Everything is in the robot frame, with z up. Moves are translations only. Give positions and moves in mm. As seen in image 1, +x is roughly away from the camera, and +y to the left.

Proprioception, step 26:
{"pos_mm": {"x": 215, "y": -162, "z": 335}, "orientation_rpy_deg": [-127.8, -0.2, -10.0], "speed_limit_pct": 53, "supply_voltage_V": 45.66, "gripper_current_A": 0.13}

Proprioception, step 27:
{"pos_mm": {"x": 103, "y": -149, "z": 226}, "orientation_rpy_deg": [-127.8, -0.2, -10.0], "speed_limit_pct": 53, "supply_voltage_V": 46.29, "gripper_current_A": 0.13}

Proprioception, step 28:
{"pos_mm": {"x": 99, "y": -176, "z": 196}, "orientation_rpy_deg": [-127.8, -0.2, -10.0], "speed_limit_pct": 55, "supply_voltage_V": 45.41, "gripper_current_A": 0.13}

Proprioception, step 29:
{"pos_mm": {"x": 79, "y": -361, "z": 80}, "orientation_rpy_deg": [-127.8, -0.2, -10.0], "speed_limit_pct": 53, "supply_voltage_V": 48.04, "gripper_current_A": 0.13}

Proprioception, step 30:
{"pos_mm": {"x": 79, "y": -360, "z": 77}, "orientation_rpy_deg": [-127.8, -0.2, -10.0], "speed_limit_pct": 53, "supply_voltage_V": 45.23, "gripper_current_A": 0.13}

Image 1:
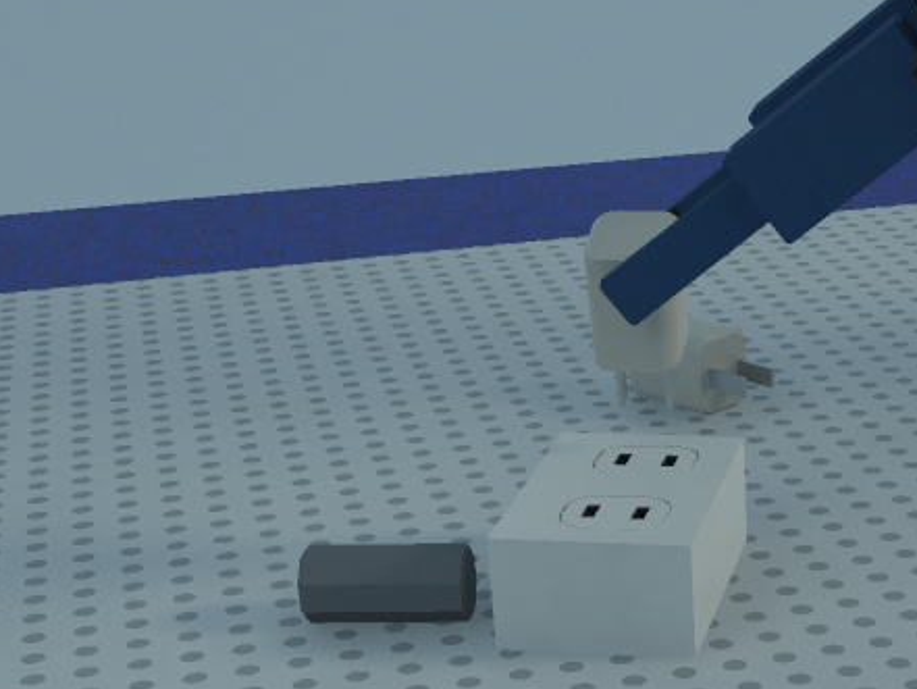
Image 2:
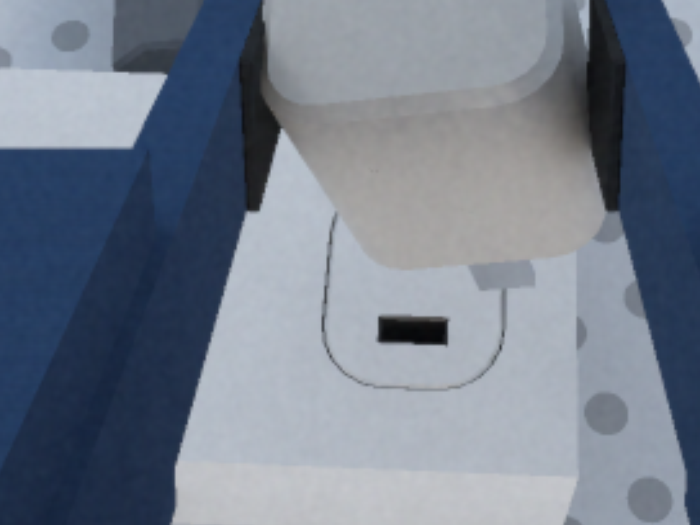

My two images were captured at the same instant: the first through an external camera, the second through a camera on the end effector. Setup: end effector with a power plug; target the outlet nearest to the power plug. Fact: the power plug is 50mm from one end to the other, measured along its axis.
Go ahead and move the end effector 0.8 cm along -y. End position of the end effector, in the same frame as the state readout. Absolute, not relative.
{"x": 79, "y": -368, "z": 77}
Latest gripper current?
0.13 A
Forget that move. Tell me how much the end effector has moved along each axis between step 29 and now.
{"x": 0, "y": 1, "z": -3}
